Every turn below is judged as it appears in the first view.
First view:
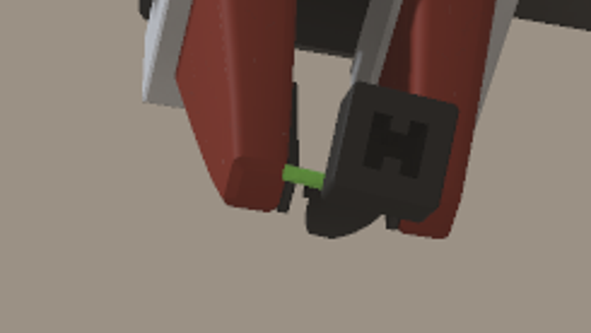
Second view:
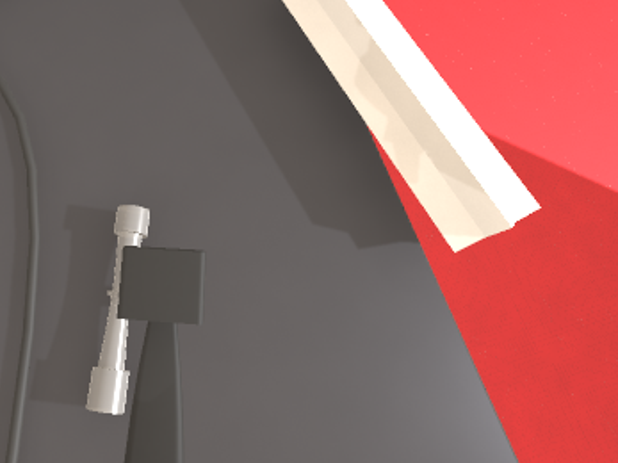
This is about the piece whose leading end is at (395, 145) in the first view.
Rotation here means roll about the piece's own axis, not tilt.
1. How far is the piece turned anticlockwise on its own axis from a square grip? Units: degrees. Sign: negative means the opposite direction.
-5
